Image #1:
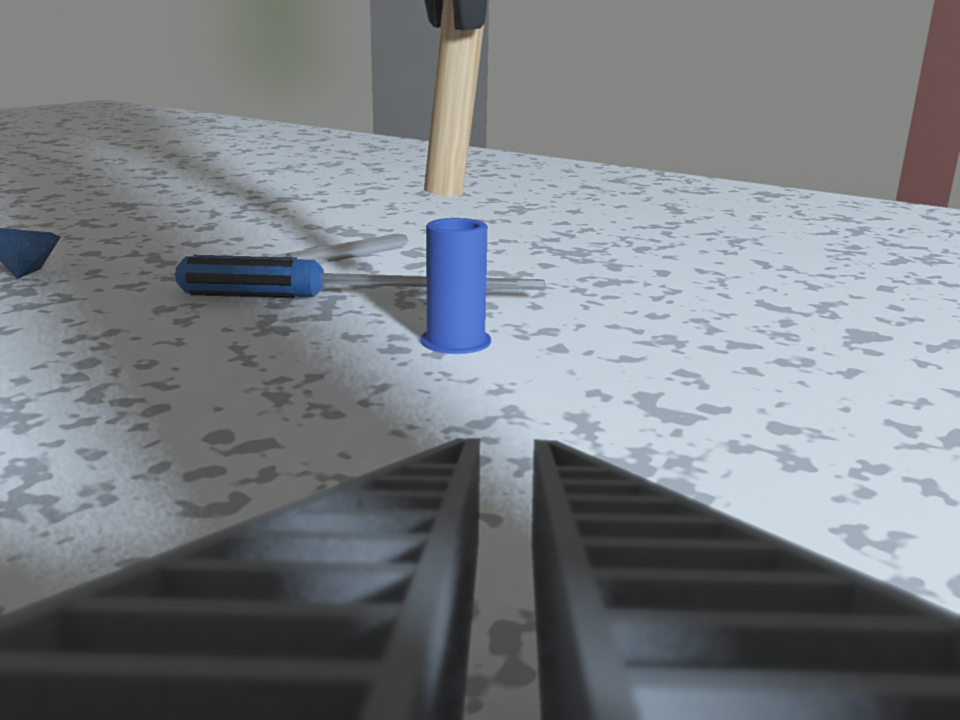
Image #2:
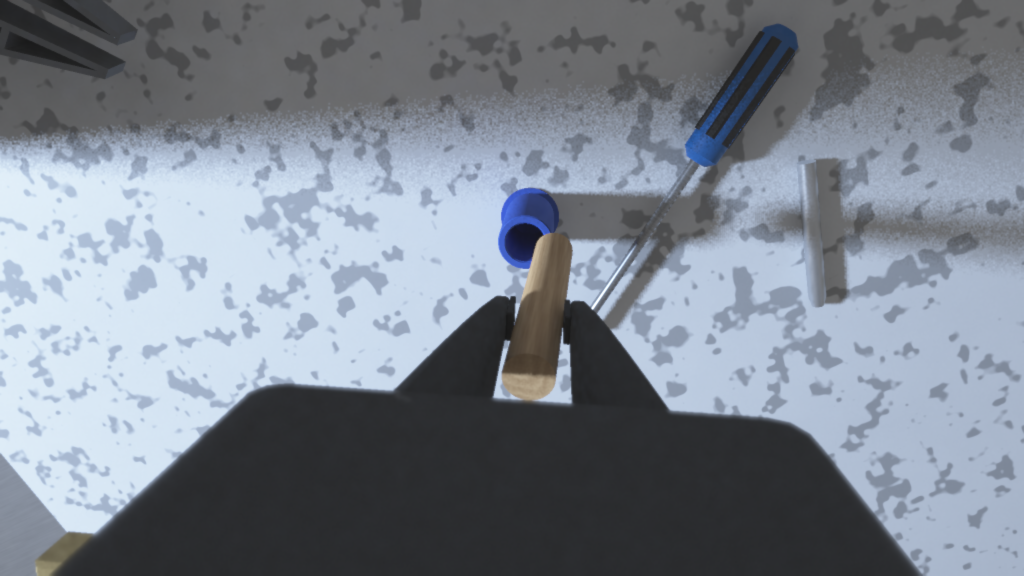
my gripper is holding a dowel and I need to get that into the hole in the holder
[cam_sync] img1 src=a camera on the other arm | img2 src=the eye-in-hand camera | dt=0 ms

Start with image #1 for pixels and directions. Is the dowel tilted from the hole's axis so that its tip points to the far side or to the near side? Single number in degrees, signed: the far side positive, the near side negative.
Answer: +1

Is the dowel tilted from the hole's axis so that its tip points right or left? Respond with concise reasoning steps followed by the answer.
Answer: Tip at (443, 191)
30 mm back along its center line: (454, 94)
If it were straight, that would be at (443, 93)
The difference has a component of 10.9 px right
At about 3.28 px/mm, that's 10.9 / 3.28 = 3.3 mm
Its rear end leans asin(3.3 / 30) = 6° that way, so its tip points left
Answer: Left

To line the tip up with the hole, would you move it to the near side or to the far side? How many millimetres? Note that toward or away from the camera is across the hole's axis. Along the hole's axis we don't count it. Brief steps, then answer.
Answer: Image #1: tip at (443, 191), hole at (456, 224)
Image #2: tip at (553, 250), hole at (525, 242)
Let g be the gap along the axis, d the offset away from image #1's camera, and s the offset to the right in image #1
s ≈ -4.4 mm
In image #1 it looks 10.3 mm out along the axis: 0.97 g + 0.23 d = 10.3
In image #2 it looks 9.8 mm across the axis (right is positive): 0.95 d - 0.31 s = 9.8
Solving: g = 8.5 mm, d = 8.9 mm
Answer: Near side, 8.9 mm

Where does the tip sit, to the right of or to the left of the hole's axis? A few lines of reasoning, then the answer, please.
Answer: Tip at (443, 191), hole at (456, 224)
Gap along the axis ≈ 8.5 mm
Pushed straight in, it lands at (443, 217)
Its miss has a component of 13.8 px left
Scale that way ≈ 3.16 px/mm
Offset = 13.8 / 3.16 = 4.4 mm
Answer: Left

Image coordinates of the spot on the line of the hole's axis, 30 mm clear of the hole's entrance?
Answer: (457, 126)

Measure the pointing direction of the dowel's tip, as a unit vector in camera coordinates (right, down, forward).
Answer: [-0.13, 0.91, 0.39]

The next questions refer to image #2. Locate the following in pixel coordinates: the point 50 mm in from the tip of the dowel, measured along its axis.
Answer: (540, 319)

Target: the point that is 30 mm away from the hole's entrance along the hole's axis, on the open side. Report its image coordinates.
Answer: (520, 269)

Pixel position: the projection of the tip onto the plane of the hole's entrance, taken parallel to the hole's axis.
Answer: (554, 243)
